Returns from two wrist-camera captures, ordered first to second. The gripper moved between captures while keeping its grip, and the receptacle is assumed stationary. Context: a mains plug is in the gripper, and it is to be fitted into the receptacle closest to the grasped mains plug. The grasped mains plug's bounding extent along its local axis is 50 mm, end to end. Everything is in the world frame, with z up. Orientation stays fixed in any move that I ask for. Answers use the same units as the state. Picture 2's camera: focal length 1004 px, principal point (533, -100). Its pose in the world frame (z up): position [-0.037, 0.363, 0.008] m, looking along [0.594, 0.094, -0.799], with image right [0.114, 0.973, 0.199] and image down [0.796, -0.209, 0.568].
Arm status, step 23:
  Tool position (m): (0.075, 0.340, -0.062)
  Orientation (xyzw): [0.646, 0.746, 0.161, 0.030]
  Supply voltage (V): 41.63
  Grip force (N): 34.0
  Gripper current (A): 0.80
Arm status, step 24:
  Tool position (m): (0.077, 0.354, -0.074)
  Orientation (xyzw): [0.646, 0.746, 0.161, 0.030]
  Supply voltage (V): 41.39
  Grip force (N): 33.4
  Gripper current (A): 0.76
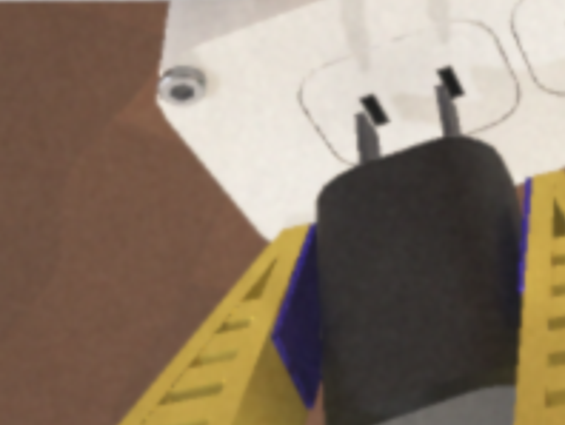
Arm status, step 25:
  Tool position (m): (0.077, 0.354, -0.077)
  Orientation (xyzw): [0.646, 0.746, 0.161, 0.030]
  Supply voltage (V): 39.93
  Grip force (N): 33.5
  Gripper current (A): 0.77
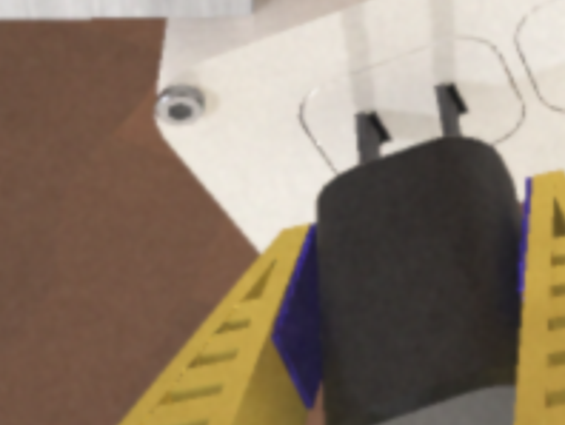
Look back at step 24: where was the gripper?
(0.077, 0.354, -0.074)
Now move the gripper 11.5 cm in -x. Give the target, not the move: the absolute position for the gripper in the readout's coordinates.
(-0.038, 0.354, -0.077)
